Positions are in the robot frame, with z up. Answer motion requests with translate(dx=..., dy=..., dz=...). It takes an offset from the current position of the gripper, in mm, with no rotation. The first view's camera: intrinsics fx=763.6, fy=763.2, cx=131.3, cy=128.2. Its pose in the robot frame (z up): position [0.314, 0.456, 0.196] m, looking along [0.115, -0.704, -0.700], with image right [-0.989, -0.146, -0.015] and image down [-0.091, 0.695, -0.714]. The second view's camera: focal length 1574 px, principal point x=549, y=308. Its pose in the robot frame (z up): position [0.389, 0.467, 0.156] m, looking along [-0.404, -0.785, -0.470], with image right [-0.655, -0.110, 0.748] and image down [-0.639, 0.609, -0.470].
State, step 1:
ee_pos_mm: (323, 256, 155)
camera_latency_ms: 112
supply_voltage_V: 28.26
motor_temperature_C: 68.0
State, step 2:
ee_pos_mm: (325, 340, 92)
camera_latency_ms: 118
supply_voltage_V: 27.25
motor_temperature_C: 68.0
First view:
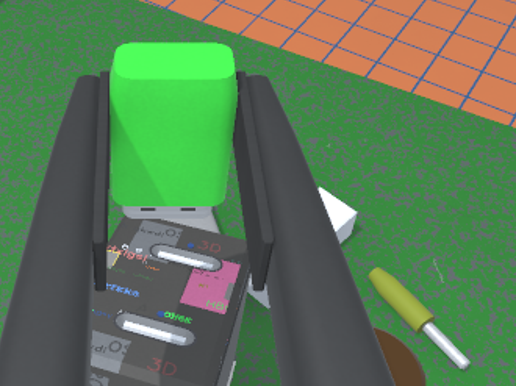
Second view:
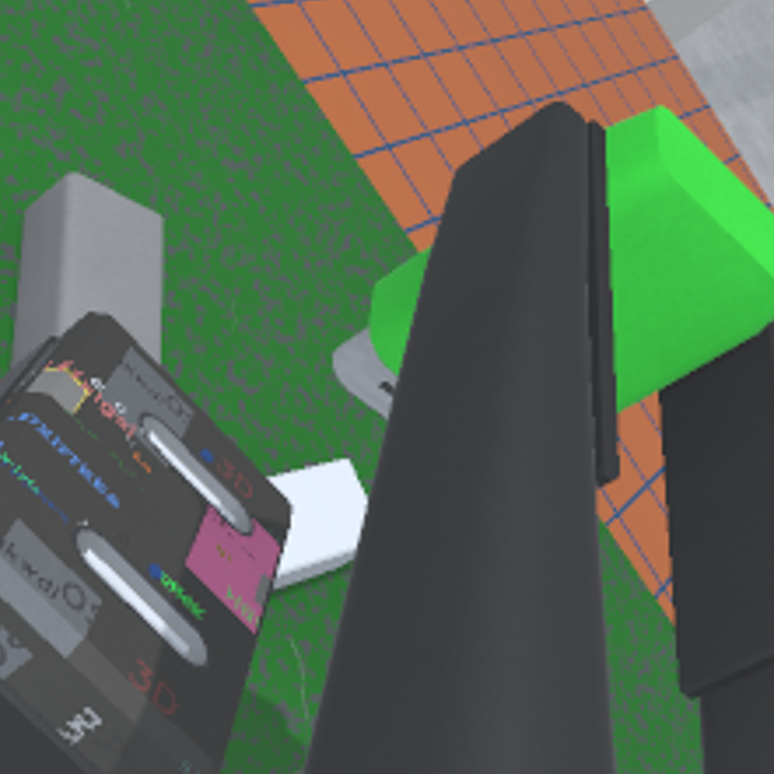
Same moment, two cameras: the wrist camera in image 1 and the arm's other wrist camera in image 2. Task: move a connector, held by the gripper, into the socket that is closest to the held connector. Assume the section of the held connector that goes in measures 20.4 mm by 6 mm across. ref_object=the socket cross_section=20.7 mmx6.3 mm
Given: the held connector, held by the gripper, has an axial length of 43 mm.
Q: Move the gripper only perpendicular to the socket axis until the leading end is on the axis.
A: translate(dx=-1, dy=-3, dz=-1)
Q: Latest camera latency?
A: 118 ms
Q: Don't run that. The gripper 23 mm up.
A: translate(dx=0, dy=0, dz=23)
